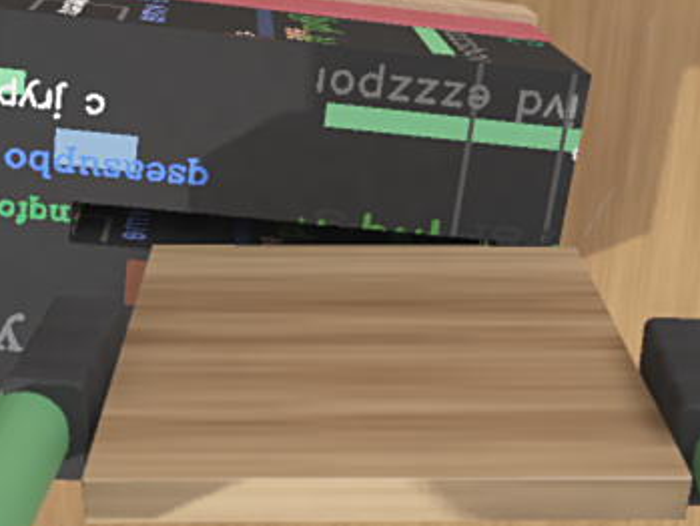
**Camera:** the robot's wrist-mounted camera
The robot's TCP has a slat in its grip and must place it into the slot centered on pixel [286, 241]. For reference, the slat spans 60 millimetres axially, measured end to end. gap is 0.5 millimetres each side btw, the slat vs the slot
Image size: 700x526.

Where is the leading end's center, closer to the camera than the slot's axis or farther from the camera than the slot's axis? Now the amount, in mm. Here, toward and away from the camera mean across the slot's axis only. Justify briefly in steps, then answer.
Leading end at [365, 262], slot at [286, 241]
Gap along the axis ≈ 3.8 mm
Pushed straight in, it lands at [362, 253]
Its miss has a component of 25.6 px farther from the camera
Scale that way ≈ 5.93 px/mm
Offset = 25.6 / 5.93 = 4.3 mm
Final answer: farther, 4.3 mm

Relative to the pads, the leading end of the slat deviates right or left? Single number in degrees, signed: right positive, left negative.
-4

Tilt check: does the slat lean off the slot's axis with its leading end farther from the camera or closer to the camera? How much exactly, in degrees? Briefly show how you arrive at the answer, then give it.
Leading end at [365, 262]
50 mm back along its center line: [384, 449]
If it were straight, that would be at [409, 424]
The difference has a component of 20.0 px farther from the camera
At about 7.68 px/mm, that's 20.0 / 7.68 = 2.6 mm
Its tail end leans asin(2.6 / 50) = 3° that way, so its leading end points closer to the camera
Final answer: closer, 3 deg

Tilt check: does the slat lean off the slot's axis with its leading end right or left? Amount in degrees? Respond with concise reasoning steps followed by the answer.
Leading end at [365, 262]
50 mm back along its center line: [384, 449]
If it were straight, that would be at [409, 424]
The difference has a component of 29.6 px left
At about 8.7 px/mm, that's 29.6 / 8.7 = 3.4 mm
Its tail end leans asin(3.4 / 50) = 4° that way, so its leading end points right
Final answer: right, 4 deg

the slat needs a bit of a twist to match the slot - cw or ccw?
cw

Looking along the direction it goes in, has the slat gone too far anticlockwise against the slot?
Yes

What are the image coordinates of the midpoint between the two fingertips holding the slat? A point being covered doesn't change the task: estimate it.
[381, 351]

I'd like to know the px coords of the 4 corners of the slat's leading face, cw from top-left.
[153, 244], [575, 246], [572, 279], [154, 277]

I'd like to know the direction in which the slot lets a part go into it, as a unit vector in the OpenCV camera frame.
[-0.09, -0.29, 0.95]

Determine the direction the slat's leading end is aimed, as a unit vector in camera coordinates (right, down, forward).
[-0.03, -0.35, 0.94]

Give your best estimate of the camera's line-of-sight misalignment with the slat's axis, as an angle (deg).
26 deg

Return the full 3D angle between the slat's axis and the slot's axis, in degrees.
5 deg
